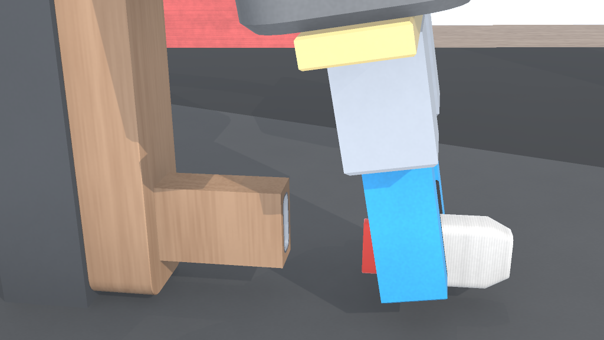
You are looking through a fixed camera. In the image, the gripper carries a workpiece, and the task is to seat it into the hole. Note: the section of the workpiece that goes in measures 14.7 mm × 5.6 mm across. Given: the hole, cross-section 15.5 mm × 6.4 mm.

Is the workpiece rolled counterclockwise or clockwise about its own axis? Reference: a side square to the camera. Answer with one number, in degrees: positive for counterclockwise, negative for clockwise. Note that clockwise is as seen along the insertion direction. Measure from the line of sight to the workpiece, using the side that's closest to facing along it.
+25.6
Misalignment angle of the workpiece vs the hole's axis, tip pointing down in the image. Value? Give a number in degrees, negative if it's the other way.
+0.2
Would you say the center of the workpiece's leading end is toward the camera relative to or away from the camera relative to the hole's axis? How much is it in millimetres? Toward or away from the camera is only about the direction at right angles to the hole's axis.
away, 2 mm
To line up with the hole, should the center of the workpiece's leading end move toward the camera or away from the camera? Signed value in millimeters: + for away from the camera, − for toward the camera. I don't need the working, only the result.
-2
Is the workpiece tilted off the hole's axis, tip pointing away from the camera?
no
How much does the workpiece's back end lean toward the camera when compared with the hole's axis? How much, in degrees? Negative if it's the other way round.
-4.1
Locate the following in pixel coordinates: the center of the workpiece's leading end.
[362, 245]
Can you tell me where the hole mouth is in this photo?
[285, 222]
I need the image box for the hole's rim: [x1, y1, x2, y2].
[282, 191, 288, 253]
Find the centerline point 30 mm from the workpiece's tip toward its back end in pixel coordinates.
[477, 251]
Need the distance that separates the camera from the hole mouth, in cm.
21.2 cm
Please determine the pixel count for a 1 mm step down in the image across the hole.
3.7
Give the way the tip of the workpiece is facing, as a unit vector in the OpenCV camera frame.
[-0.99, -0.04, 0.09]
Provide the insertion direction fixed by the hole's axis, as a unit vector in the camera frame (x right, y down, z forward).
[-0.99, -0.04, 0.16]
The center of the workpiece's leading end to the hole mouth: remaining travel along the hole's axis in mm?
21 mm
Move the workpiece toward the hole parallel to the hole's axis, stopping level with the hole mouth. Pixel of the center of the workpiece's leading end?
[286, 241]
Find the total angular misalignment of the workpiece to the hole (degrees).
4.1°
